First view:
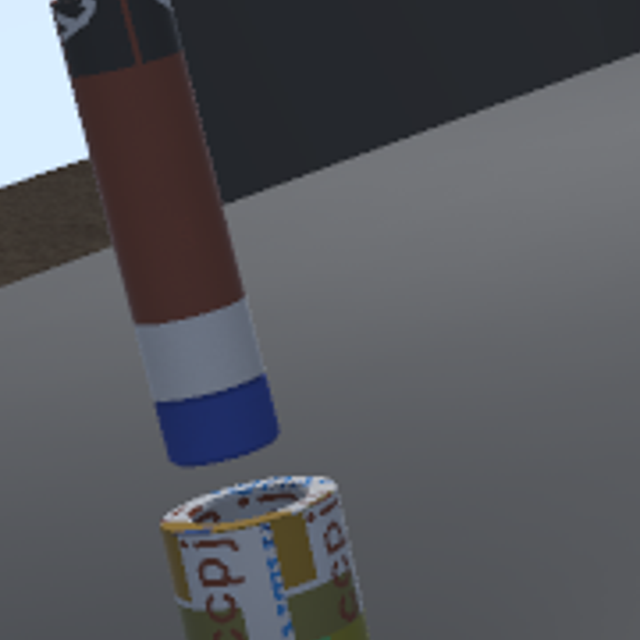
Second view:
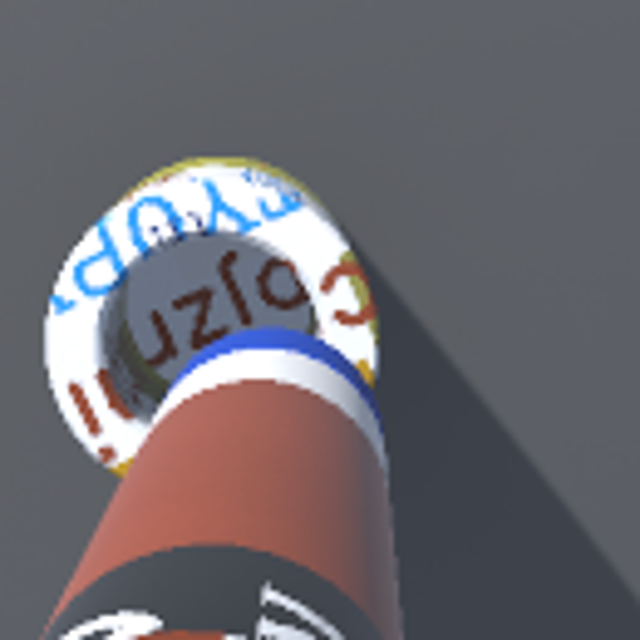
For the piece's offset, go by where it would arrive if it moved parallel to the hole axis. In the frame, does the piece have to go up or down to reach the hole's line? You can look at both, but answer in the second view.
It has to go up in the frame.
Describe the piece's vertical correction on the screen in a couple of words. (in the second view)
Move it up
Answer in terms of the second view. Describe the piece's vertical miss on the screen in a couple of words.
Too far down
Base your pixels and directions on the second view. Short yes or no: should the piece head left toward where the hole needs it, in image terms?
Yes
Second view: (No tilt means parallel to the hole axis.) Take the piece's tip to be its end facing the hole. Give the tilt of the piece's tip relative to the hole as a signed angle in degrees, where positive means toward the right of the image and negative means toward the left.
+3°
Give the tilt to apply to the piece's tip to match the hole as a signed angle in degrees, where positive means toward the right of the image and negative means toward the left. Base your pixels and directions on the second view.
-3°
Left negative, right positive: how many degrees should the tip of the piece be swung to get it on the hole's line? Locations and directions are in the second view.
-3°
